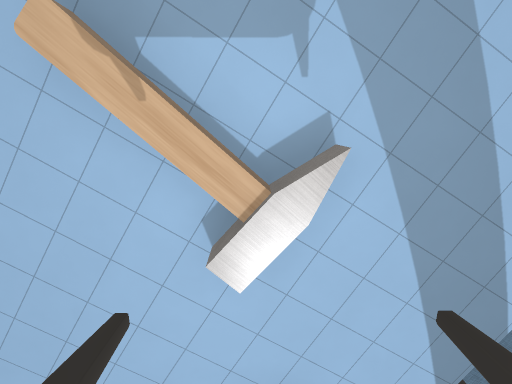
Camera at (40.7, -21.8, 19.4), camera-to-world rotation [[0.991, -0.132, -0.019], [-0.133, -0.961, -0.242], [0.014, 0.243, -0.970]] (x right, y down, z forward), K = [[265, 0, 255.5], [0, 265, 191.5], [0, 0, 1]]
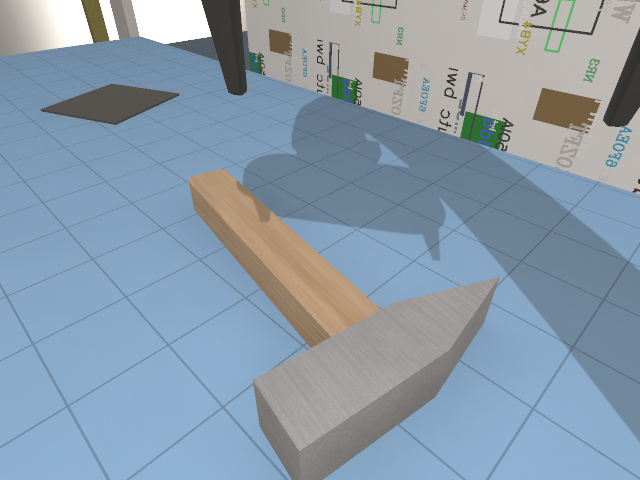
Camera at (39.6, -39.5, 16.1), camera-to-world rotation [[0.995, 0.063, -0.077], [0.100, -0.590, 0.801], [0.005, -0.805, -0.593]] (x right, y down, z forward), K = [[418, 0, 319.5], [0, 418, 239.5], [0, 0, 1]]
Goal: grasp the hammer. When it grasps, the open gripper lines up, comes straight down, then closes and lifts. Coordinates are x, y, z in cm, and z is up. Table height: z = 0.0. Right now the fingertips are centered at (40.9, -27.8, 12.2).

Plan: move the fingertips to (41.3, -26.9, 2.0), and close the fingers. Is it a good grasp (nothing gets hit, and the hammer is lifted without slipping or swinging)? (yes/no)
no

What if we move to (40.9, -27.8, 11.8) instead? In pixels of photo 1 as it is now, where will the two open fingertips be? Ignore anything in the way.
(135, 309) and (427, 306)

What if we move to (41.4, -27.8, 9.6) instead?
(169, 272) and (406, 270)

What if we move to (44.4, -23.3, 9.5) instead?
(224, 153) and (483, 153)

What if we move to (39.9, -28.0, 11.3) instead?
(112, 309) and (389, 307)
